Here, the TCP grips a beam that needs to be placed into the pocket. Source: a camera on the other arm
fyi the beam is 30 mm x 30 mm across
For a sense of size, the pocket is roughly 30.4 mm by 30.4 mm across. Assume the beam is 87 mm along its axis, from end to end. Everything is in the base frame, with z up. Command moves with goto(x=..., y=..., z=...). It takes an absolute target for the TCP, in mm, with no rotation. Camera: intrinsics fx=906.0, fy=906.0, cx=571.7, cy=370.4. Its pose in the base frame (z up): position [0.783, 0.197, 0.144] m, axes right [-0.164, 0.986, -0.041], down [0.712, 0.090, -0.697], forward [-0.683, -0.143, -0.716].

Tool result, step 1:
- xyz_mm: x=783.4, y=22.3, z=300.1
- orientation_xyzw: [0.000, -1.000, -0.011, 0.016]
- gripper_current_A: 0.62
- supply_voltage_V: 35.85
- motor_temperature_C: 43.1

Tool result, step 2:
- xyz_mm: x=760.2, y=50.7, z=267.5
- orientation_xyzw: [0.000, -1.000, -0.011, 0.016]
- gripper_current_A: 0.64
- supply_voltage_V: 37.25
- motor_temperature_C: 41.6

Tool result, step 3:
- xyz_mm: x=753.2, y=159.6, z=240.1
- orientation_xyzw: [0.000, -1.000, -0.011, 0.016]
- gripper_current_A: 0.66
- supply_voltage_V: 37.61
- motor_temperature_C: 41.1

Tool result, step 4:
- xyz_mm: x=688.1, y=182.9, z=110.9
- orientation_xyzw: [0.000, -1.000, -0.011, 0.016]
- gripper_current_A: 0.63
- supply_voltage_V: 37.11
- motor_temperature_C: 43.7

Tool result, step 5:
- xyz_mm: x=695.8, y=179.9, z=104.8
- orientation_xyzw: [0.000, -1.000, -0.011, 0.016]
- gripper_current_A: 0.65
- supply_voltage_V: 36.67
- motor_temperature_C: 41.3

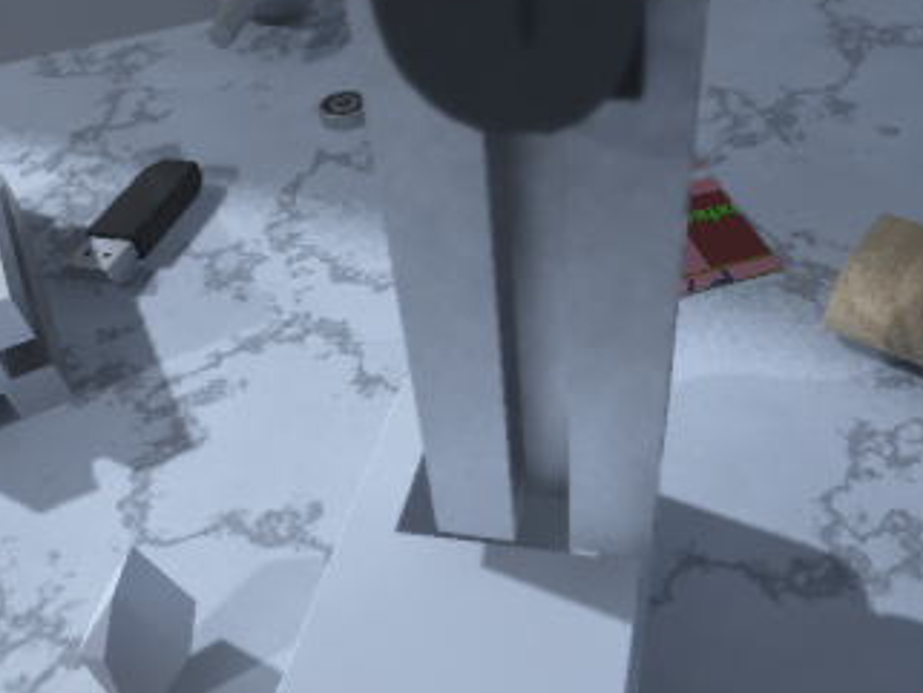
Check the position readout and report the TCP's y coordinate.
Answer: 179.9 mm
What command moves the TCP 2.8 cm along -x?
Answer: goto(x=667.8, y=179.9, z=104.8)
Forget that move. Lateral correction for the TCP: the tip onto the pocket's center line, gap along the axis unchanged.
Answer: goto(x=693.5, y=172.1, z=104.8)
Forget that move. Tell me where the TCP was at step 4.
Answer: x=688.1, y=182.9, z=110.9
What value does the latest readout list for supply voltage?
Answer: 36.67 V
